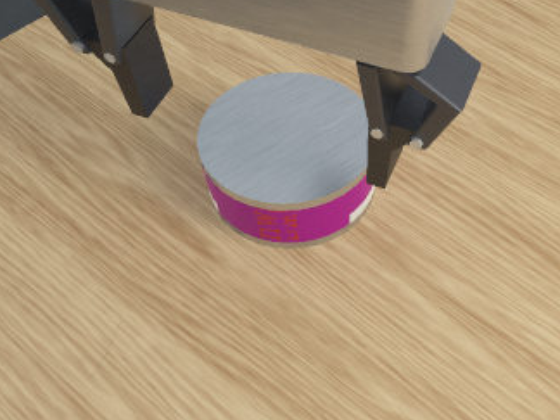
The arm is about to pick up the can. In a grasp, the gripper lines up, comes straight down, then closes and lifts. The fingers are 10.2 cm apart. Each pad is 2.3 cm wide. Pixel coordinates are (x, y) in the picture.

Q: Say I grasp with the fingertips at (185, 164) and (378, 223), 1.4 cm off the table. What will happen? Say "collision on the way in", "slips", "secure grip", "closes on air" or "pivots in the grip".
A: secure grip
